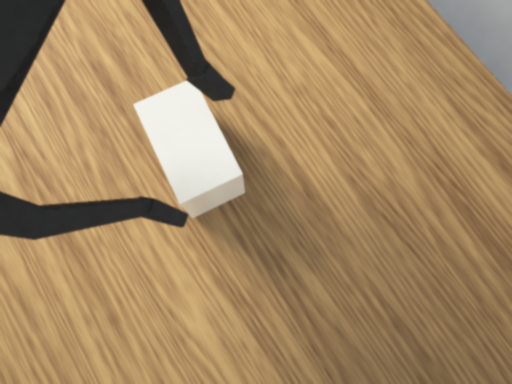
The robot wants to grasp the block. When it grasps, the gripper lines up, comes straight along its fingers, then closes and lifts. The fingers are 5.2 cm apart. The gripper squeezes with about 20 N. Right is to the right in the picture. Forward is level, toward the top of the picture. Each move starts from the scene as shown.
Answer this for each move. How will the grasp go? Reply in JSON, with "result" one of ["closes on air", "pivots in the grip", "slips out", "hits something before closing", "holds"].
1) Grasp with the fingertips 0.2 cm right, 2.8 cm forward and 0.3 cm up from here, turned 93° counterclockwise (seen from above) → {"result": "closes on air"}
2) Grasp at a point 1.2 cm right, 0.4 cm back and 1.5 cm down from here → {"result": "slips out"}
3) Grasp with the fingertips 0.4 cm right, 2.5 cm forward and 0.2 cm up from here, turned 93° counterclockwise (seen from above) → {"result": "closes on air"}
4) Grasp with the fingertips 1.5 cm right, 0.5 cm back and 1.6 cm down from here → {"result": "slips out"}
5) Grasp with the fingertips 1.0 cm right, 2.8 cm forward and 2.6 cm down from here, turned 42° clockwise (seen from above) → {"result": "hits something before closing"}
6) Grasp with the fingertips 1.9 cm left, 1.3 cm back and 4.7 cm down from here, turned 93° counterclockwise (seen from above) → {"result": "hits something before closing"}
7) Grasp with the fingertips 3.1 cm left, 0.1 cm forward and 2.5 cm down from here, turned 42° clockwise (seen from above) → {"result": "hits something before closing"}
